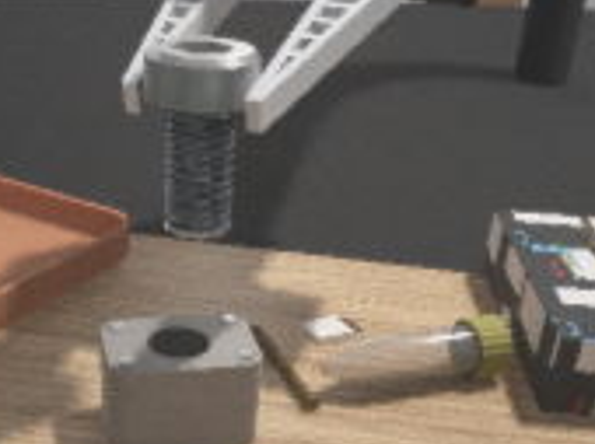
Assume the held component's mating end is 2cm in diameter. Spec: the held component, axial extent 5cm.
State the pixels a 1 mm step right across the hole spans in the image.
3.1
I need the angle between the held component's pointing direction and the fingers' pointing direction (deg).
75°
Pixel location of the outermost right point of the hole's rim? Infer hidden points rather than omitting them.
(210, 343)
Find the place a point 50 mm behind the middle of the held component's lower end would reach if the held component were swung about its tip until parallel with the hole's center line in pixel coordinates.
(205, 49)
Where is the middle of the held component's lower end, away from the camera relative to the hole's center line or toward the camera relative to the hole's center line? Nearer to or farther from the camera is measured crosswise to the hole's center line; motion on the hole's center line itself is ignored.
Toward
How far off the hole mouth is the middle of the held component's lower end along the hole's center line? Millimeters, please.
45 mm
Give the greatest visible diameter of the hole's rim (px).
64 px
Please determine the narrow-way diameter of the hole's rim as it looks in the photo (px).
32 px
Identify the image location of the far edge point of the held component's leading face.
(197, 215)
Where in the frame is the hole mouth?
(179, 342)
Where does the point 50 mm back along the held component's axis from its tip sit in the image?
(202, 48)
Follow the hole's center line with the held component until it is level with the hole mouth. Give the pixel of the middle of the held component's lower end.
(191, 359)
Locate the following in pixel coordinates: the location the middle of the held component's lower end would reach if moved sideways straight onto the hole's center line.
(183, 212)
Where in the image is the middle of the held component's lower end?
(197, 226)
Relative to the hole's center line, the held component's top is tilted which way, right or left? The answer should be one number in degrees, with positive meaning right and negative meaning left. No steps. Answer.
-1
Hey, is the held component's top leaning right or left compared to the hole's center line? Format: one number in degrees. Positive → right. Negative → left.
-1
